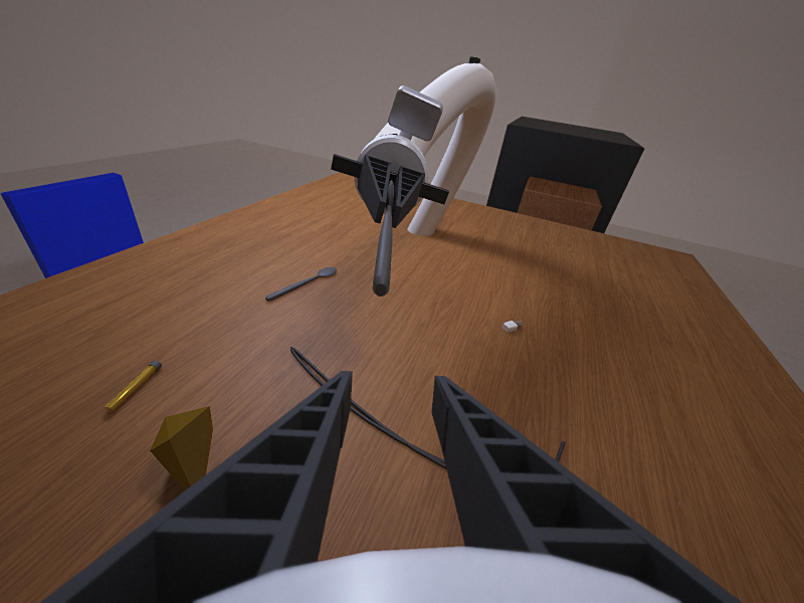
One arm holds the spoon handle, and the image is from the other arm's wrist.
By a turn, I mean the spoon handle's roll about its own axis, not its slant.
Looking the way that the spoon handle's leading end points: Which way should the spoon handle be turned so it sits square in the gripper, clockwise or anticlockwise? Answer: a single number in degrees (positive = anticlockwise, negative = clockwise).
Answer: 10

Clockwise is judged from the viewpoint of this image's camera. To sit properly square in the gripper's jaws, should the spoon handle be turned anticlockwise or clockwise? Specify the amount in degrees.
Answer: clockwise, 10 deg

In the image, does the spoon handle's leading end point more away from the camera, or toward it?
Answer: toward

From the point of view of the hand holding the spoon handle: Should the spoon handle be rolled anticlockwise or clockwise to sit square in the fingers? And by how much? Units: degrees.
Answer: anticlockwise, 10 deg

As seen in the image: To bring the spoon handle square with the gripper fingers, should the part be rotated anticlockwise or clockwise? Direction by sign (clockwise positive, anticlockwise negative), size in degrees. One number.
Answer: 10
